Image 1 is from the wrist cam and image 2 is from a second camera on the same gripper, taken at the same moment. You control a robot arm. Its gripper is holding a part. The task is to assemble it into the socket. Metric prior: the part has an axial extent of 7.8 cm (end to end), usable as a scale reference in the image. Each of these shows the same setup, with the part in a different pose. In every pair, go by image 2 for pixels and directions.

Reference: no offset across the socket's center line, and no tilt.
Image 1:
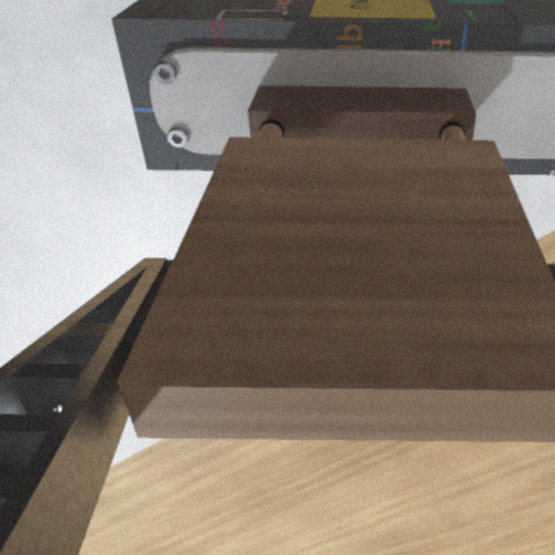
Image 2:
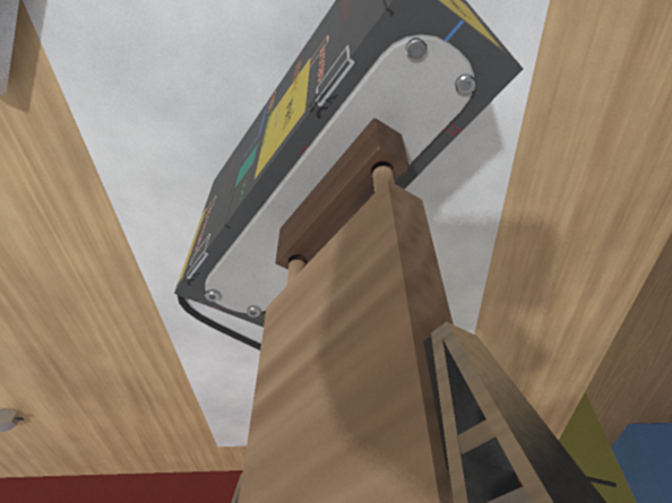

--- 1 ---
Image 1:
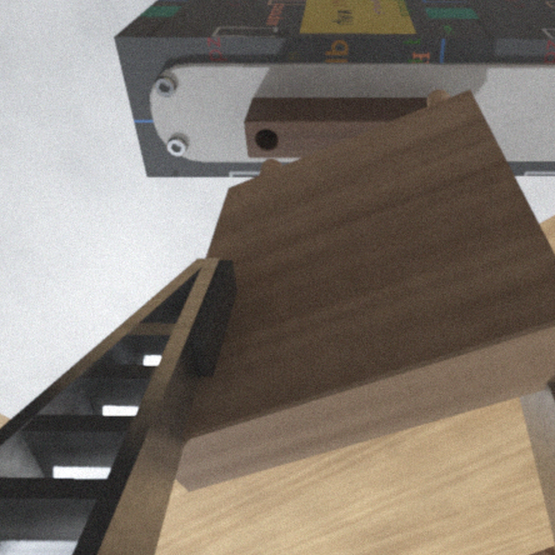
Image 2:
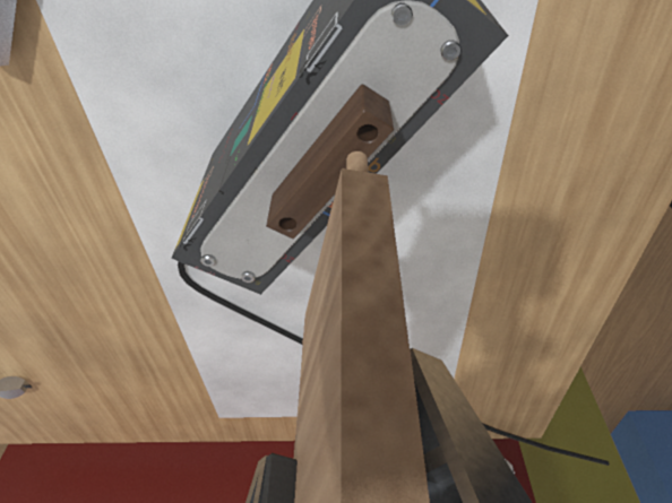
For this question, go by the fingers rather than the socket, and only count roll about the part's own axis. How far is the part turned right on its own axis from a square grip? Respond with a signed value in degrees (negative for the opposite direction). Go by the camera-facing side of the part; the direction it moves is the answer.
-24
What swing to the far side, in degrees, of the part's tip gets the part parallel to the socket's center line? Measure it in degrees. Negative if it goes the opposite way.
0
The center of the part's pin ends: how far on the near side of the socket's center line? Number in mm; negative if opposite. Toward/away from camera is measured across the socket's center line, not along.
-3.8
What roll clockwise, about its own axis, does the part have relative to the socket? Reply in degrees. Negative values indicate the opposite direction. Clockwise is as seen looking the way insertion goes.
-24
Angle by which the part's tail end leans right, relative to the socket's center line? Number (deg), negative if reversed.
0
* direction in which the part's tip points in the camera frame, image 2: [0.00, -0.60, 0.80]
